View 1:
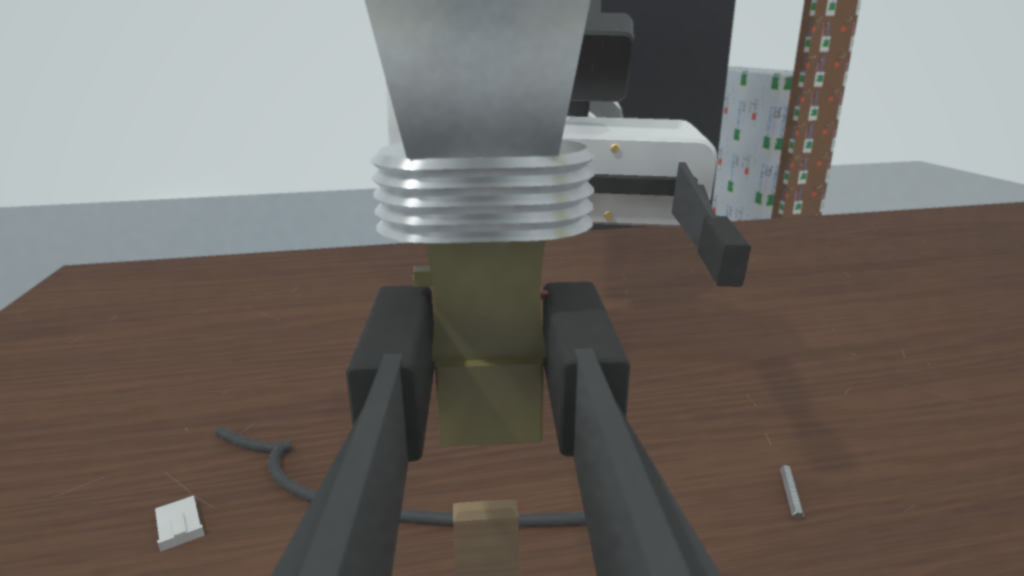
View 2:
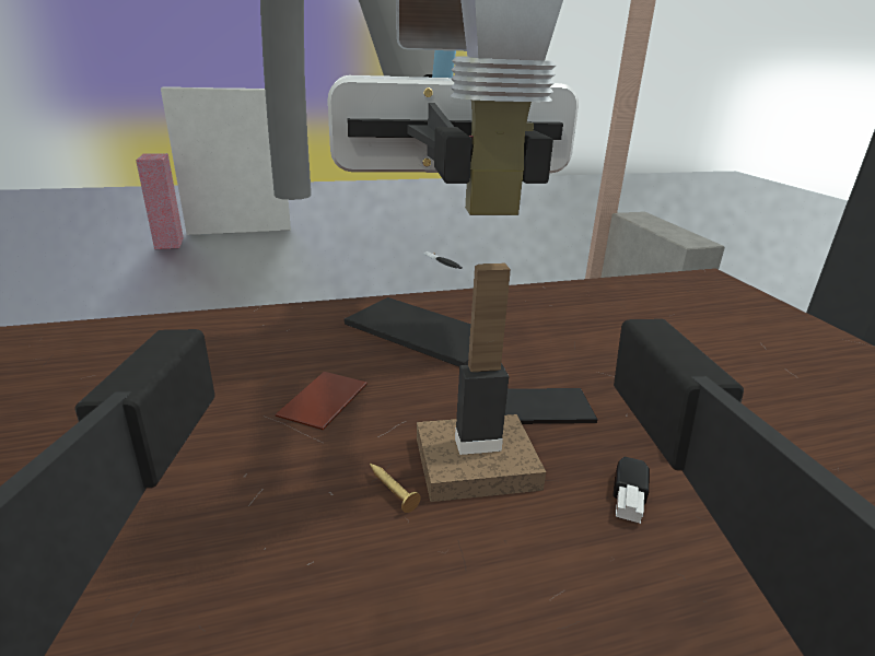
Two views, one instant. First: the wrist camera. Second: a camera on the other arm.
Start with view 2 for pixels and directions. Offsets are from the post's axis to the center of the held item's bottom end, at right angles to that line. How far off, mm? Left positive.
2 mm
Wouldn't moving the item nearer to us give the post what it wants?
Yes
